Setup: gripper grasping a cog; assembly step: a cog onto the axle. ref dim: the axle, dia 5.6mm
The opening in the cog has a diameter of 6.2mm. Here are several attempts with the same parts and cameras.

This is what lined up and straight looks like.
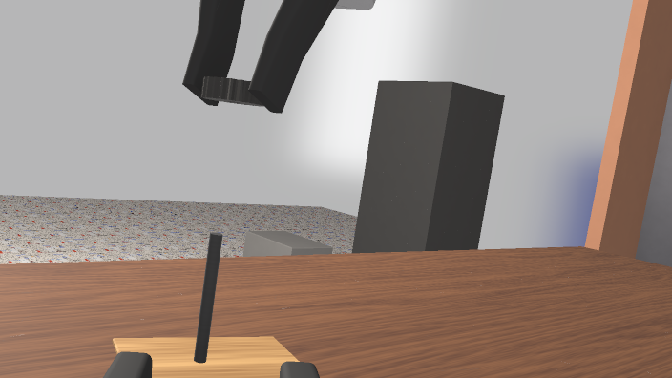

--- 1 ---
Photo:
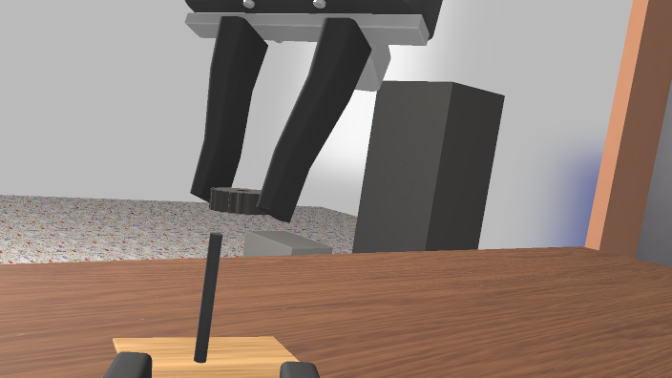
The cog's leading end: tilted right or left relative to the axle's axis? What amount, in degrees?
3° right

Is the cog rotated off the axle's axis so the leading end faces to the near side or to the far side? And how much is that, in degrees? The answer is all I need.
2° to the near side

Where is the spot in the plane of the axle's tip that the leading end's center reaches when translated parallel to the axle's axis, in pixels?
[238, 238]

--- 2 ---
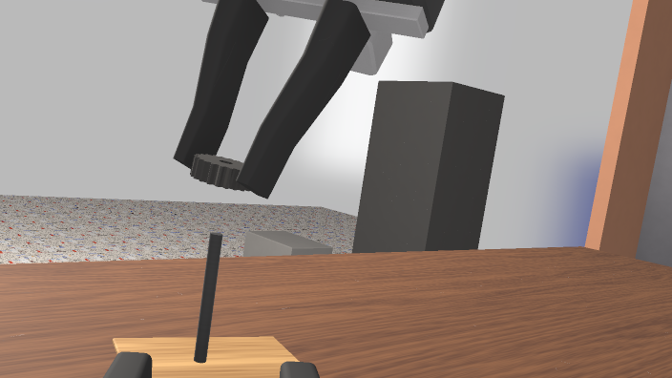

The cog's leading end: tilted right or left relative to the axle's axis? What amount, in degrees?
6° left

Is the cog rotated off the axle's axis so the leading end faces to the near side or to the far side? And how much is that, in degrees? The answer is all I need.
5° to the far side

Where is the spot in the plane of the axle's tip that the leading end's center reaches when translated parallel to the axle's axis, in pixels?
[215, 234]

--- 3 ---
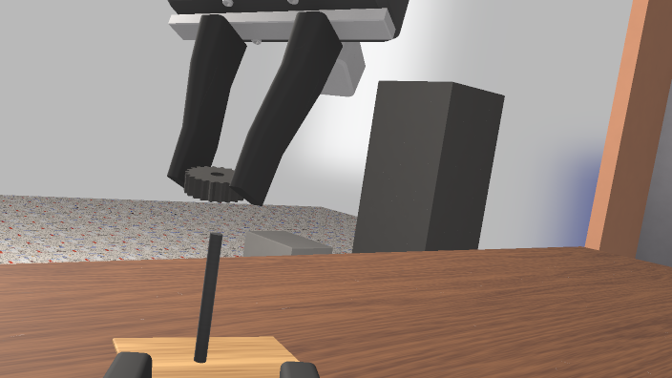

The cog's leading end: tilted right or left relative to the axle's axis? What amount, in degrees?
2° right

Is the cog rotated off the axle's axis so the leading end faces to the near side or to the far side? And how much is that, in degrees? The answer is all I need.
10° to the far side

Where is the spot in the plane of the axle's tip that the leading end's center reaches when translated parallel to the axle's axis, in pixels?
[210, 231]

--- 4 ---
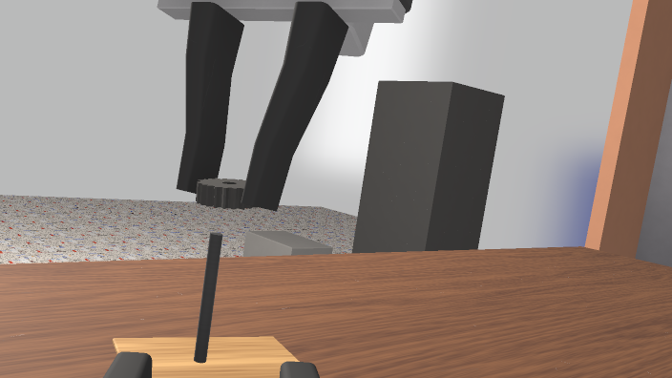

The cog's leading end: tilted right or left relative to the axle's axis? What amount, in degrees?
4° right

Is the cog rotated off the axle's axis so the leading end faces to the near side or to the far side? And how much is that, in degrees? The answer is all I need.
3° to the far side

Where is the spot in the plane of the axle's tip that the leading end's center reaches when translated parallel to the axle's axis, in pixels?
[224, 235]

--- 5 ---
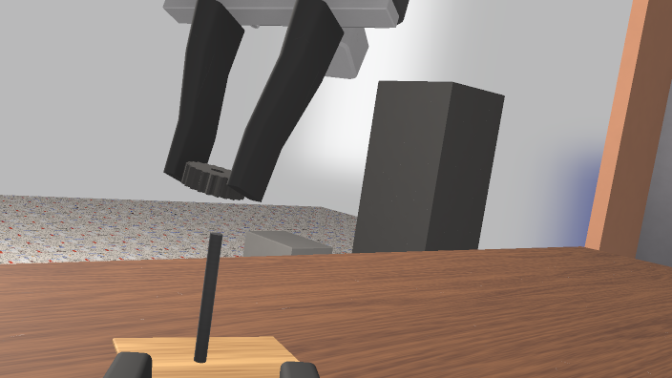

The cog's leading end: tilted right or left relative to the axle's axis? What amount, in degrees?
8° left

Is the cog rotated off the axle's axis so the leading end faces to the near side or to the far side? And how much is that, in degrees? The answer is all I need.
4° to the far side

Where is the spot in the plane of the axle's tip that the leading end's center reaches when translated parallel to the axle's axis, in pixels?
[207, 233]

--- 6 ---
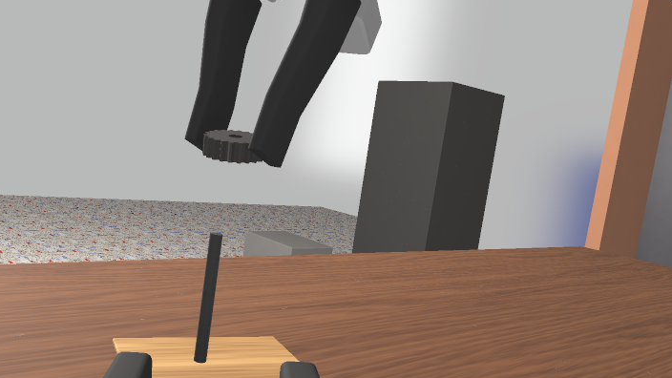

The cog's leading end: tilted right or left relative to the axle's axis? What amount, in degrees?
3° right

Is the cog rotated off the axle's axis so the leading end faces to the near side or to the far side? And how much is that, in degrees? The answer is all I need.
11° to the far side

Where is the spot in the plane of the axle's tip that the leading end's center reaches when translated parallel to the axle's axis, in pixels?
[224, 232]

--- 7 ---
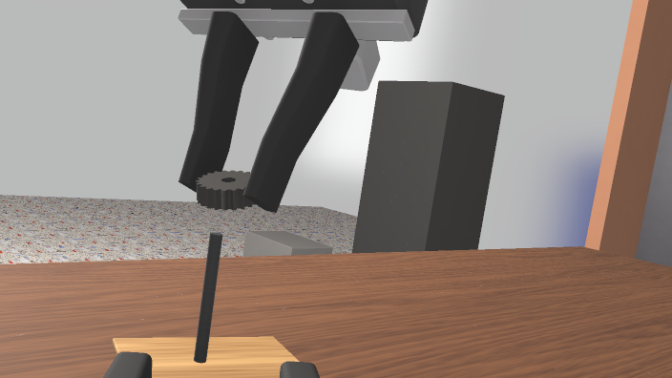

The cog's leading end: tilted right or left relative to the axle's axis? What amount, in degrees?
9° right

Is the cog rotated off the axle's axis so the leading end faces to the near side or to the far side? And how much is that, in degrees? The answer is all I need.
13° to the far side

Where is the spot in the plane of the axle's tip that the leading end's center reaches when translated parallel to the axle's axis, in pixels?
[224, 235]
